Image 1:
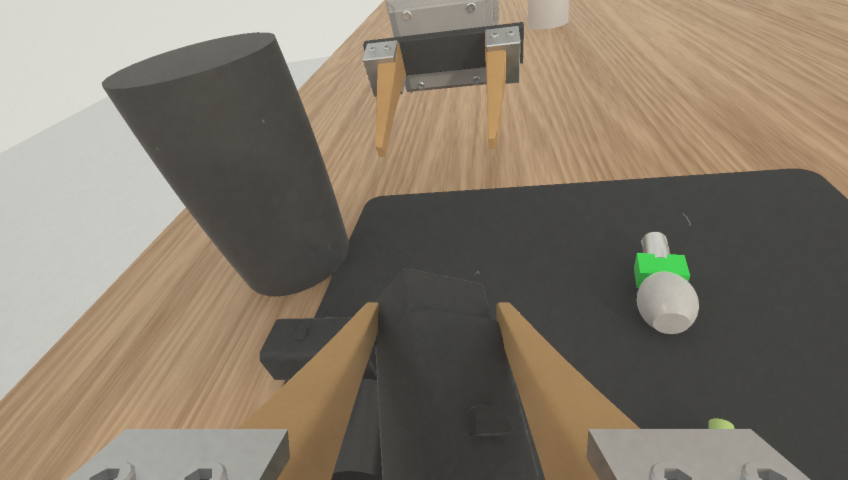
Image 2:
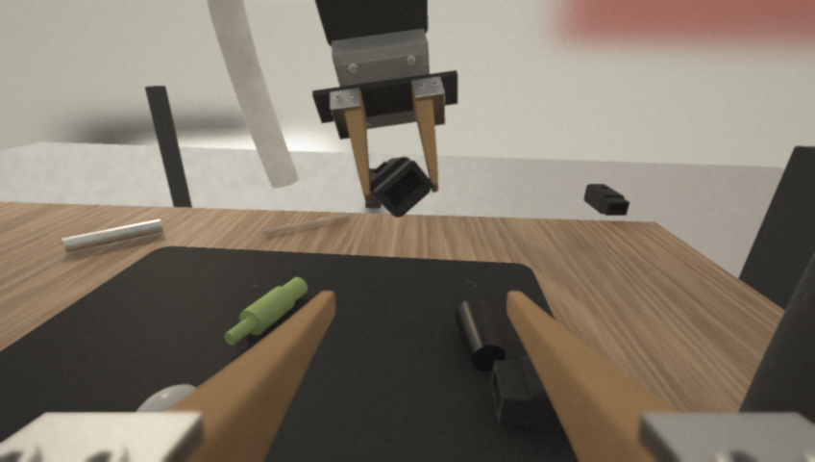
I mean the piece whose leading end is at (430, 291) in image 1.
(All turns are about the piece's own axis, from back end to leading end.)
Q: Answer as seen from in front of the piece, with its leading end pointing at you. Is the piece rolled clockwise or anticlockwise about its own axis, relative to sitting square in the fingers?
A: Anticlockwise
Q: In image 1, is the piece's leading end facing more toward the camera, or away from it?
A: Away
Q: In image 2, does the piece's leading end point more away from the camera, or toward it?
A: Toward
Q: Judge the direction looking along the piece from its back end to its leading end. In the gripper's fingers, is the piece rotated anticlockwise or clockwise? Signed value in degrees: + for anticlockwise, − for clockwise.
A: -31
